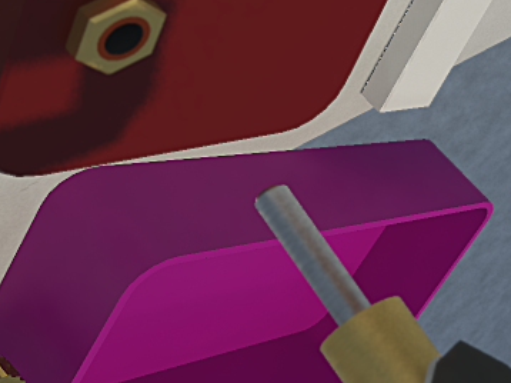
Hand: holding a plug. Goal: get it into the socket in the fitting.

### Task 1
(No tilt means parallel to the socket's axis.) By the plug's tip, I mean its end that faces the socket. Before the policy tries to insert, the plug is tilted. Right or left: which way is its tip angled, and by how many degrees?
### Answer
Right, 7 degrees

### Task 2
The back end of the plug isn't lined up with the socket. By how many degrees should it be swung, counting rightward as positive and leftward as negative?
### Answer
+7°

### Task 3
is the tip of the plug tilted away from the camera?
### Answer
no

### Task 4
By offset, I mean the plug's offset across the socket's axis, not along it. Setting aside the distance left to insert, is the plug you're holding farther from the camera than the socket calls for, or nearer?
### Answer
Farther
